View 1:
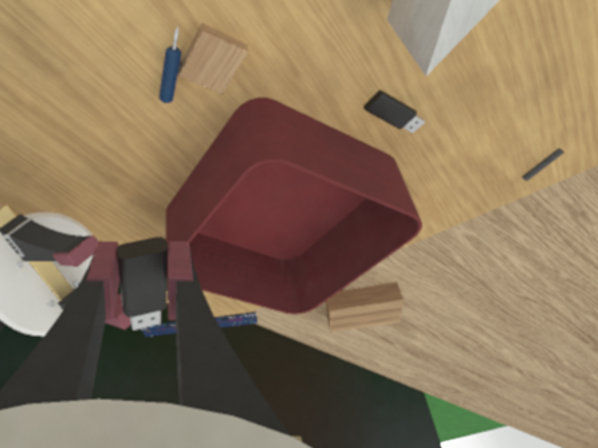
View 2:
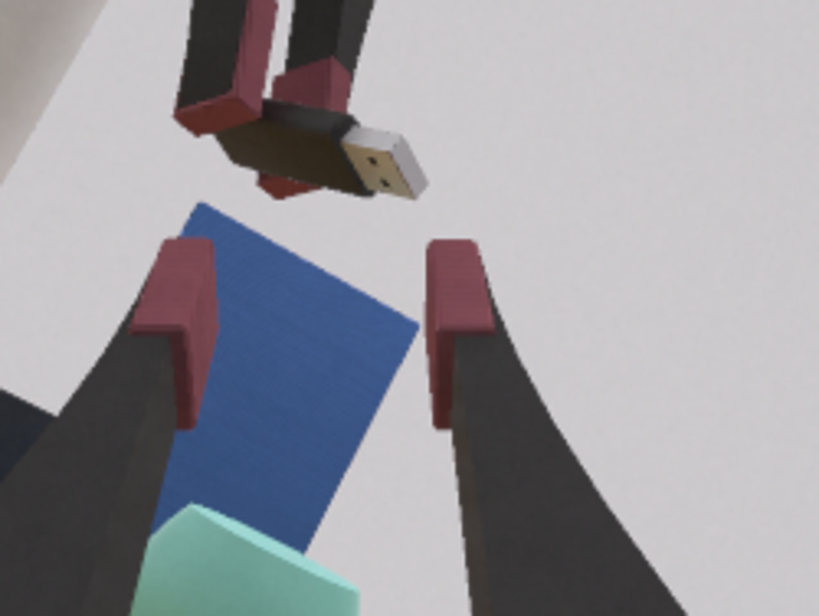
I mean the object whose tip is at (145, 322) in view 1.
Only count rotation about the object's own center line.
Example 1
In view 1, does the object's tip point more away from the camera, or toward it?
away

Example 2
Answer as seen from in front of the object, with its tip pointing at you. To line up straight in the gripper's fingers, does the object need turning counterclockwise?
yes

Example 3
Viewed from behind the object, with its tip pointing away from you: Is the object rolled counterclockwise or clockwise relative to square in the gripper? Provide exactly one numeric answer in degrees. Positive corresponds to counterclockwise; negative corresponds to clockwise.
16

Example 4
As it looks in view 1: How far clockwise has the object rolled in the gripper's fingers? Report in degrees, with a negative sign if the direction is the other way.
-16

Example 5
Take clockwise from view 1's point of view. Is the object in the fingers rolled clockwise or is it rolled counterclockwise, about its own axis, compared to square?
counterclockwise
